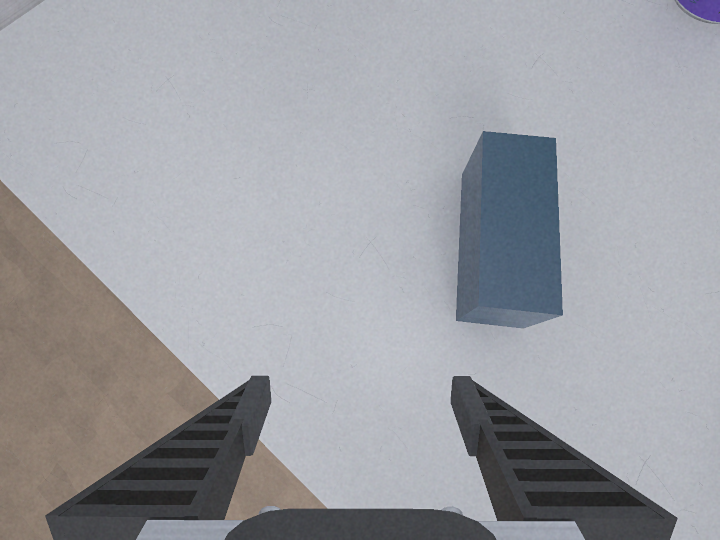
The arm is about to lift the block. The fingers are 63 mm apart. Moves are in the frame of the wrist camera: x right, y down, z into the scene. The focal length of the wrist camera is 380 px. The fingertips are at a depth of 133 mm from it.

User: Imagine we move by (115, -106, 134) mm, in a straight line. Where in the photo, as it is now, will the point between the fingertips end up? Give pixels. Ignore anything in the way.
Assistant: (524, 178)

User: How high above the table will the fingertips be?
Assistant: 5 mm

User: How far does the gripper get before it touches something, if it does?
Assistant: About 108 mm

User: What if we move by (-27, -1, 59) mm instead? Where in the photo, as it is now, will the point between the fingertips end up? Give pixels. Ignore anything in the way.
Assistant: (307, 349)

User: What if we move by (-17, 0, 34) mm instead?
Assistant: (321, 364)

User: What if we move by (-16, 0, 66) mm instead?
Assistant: (329, 349)

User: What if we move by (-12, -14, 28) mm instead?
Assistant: (333, 335)

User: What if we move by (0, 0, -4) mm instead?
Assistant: (360, 393)

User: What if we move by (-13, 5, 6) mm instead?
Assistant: (325, 396)

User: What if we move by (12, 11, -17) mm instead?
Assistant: (398, 440)

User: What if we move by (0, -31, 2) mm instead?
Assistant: (360, 301)
